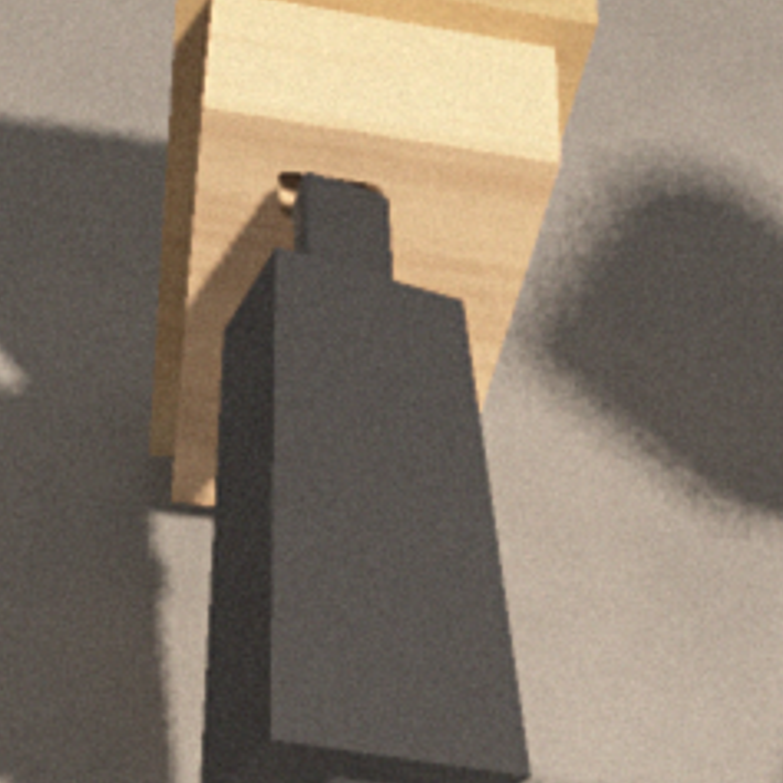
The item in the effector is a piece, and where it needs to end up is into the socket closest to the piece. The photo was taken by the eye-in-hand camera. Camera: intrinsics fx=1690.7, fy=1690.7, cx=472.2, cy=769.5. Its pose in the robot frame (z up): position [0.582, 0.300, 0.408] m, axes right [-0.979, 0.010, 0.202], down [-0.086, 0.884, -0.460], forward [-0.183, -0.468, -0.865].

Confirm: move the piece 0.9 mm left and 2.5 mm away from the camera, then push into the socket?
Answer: No. Swing the piece's tail end 4 degrees left and 5 degrees toward the camera, pivoting on its leading end. Turn it 16 degrees counterclockwise, as seen from its tail end. Then make that move, and guide it straight in.

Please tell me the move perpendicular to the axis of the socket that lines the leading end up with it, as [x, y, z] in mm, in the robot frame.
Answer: [0.6, 0.0, -2.6]

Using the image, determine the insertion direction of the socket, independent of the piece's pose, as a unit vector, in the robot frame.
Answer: [0.00, -1.00, 0.00]
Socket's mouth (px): (327, 201)
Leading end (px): (337, 198)
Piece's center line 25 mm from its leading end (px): (349, 460)
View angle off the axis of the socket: 44 degrees
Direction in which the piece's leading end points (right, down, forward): [-0.06, -0.92, 0.38]
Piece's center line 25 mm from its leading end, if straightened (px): (328, 441)
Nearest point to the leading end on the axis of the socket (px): (326, 220)
